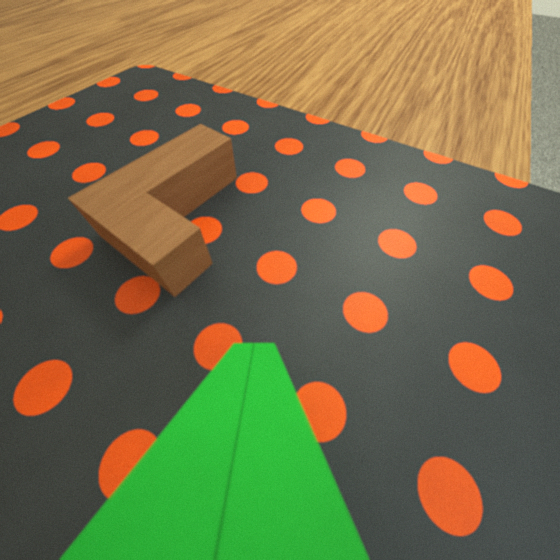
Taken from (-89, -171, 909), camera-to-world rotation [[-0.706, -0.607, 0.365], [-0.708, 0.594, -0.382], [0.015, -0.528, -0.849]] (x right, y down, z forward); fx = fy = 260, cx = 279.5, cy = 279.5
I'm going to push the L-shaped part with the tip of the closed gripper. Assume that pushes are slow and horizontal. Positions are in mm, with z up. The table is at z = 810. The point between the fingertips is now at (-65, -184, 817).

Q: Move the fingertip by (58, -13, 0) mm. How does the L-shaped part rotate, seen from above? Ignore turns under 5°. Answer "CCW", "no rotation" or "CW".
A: no rotation

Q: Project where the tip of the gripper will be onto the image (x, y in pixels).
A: (190, 244)

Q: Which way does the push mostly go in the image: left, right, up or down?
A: up

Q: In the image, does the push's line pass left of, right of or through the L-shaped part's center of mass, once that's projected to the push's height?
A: Through it

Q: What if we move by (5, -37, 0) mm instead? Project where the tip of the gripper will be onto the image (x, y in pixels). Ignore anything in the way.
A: (312, 284)
